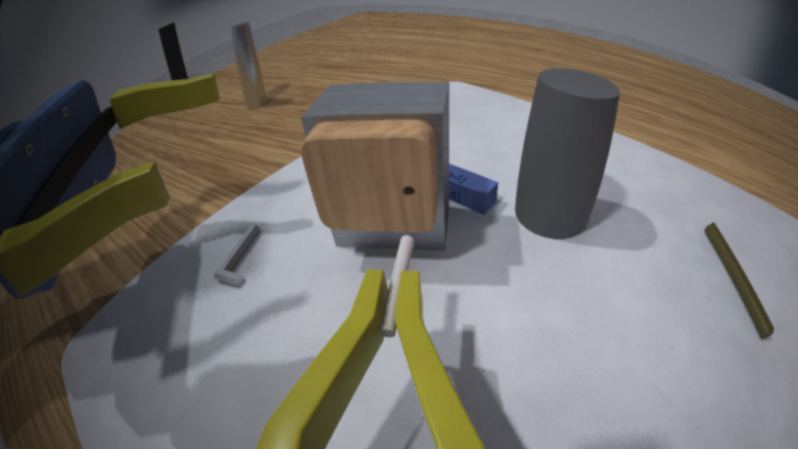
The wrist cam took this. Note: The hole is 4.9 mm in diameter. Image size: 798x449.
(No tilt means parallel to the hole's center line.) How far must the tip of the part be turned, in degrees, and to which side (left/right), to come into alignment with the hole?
2.0 degrees, left
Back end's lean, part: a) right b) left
b
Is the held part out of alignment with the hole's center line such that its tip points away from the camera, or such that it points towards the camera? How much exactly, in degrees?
Towards, 1.0°
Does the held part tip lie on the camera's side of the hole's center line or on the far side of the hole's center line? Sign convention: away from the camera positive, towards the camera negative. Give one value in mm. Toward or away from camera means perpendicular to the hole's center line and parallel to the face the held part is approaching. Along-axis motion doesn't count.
1.6
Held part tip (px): [407, 240]
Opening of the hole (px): [408, 191]
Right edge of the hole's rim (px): [414, 192]
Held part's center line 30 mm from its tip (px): [391, 314]
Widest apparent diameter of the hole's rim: 13 px
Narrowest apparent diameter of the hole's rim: 10 px
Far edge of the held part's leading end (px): [406, 244]
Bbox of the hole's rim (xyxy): [402, 186, 415, 196]
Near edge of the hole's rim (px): [409, 186]
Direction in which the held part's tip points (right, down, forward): [0.01, -0.72, 0.70]
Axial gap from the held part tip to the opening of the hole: 24.1 mm
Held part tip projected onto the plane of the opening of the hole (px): [416, 196]
